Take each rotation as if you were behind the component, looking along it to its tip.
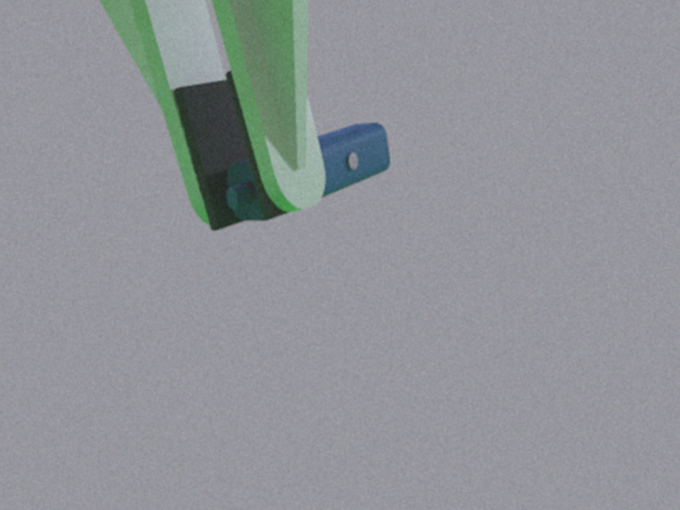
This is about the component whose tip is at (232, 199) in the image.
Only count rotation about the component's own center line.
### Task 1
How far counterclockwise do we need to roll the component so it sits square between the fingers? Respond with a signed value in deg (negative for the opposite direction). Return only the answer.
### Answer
-9

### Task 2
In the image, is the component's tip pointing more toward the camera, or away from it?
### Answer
Toward
